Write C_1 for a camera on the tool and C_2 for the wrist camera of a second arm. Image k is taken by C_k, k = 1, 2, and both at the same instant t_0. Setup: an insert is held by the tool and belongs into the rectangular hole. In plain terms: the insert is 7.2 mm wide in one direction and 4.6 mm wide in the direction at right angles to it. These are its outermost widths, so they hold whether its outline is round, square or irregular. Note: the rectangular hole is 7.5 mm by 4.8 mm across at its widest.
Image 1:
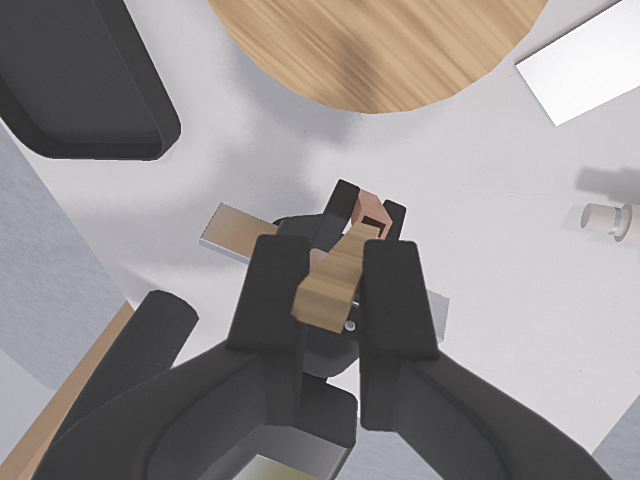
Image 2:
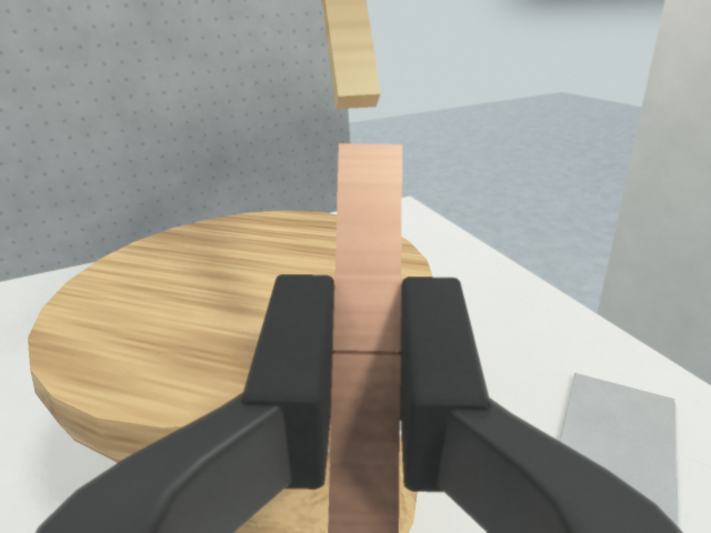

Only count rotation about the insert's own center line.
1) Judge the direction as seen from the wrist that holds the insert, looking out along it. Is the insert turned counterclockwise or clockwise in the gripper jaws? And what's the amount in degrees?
12° clockwise
